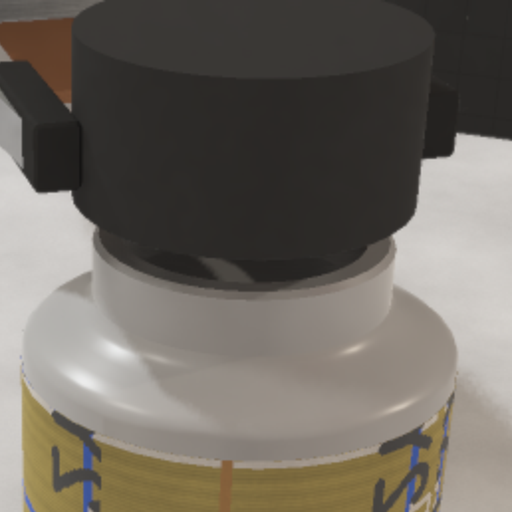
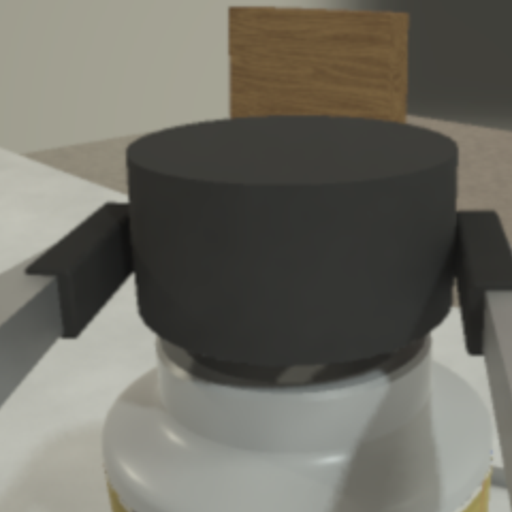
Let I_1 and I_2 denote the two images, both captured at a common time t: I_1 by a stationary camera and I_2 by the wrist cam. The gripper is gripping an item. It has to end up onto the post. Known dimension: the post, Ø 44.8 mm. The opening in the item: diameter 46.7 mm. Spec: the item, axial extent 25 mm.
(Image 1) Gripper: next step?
It's lined up and straight, so guide it straight on.
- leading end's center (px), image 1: (242, 195)
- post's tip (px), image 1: (243, 233)
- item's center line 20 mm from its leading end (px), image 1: (249, 60)
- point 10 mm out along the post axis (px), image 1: (247, 169)
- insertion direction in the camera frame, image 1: [0.00, 0.87, 0.49]
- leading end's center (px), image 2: (294, 295)
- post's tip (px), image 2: (293, 329)
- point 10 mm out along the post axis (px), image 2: (291, 272)
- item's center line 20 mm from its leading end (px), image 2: (292, 173)
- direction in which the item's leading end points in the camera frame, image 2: [-0.02, 0.98, 0.21]
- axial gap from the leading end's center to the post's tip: 6.0 mm
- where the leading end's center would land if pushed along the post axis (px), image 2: (295, 330)
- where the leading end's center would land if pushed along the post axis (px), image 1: (240, 233)
